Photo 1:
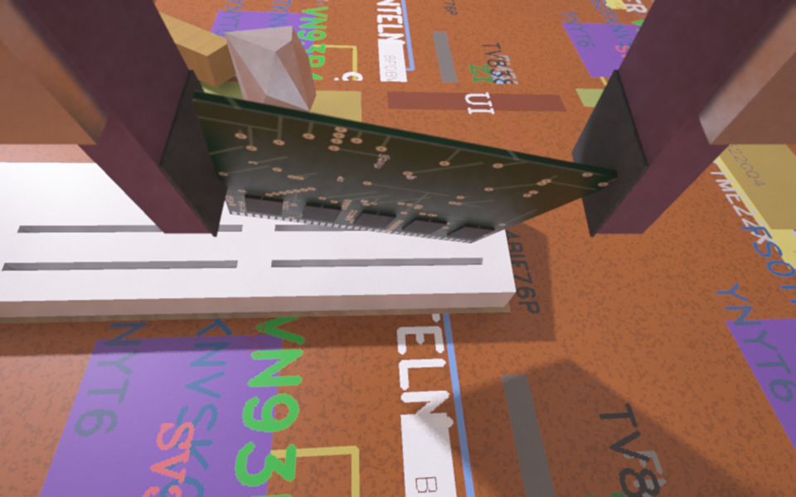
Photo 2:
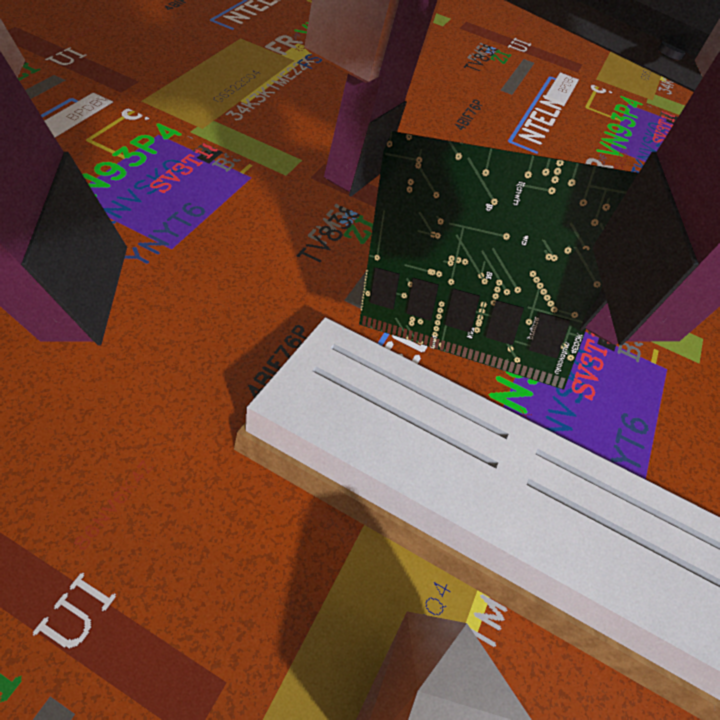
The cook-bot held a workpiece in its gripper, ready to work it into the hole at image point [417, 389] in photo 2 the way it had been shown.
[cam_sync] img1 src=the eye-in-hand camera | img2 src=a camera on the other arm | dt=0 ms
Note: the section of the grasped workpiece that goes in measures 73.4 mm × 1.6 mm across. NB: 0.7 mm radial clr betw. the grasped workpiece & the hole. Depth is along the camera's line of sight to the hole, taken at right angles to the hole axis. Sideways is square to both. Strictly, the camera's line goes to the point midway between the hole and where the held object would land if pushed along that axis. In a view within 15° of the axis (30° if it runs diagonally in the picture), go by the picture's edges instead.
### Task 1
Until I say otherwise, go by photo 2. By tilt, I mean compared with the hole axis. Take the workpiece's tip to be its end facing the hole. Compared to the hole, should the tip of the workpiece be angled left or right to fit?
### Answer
Left.

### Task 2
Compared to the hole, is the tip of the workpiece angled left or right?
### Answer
Right.

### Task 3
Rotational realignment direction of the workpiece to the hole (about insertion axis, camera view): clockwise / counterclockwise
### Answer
counterclockwise

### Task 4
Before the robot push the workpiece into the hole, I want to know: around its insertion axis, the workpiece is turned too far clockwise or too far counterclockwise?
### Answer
Too far clockwise

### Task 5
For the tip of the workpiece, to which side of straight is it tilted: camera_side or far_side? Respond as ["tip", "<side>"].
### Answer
["tip", "camera_side"]

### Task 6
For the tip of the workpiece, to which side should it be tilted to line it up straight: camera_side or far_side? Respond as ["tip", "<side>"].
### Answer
["tip", "far_side"]

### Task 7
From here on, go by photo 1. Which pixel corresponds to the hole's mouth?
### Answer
(379, 262)

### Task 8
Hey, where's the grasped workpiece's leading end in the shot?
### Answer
(359, 227)

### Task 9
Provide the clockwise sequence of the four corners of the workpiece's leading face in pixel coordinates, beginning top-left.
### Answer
(236, 209), (466, 238), (466, 243), (235, 215)

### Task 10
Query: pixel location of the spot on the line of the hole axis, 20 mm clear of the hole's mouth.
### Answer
(381, 234)

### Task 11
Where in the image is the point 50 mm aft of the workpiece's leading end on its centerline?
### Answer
(410, 172)

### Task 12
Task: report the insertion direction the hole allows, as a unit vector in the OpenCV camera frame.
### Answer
[-0.07, 0.46, 0.88]

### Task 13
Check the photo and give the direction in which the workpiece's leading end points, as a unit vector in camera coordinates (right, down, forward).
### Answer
[-0.29, 0.17, 0.94]

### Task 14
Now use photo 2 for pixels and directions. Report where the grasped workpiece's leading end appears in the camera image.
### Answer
(454, 354)

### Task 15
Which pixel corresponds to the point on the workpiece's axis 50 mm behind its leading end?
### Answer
(490, 206)

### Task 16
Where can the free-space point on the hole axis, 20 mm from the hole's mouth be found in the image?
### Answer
(432, 355)

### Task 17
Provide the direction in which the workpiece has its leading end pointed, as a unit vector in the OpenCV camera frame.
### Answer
[-0.13, 0.88, 0.46]

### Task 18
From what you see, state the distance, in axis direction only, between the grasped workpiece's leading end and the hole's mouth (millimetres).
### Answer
24.9 mm

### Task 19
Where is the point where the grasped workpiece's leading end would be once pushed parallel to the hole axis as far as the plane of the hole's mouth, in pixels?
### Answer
(433, 397)

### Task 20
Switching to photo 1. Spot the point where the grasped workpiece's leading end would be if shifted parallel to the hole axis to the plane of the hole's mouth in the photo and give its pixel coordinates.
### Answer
(360, 263)

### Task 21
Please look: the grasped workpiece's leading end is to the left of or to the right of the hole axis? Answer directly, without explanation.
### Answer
left

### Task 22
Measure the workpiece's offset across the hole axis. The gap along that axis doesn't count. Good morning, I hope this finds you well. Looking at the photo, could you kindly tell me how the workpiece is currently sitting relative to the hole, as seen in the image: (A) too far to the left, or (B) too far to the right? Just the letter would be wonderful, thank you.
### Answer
A
